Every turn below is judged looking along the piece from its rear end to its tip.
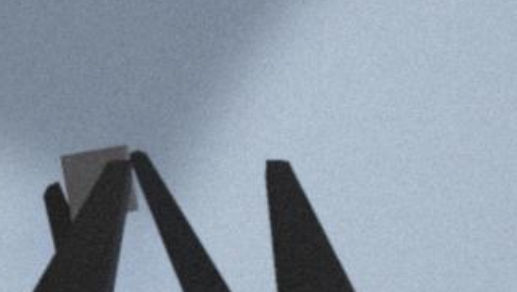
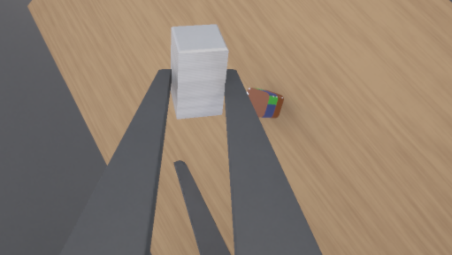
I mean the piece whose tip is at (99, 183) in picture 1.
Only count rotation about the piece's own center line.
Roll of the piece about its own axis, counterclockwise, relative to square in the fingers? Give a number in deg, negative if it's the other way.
12
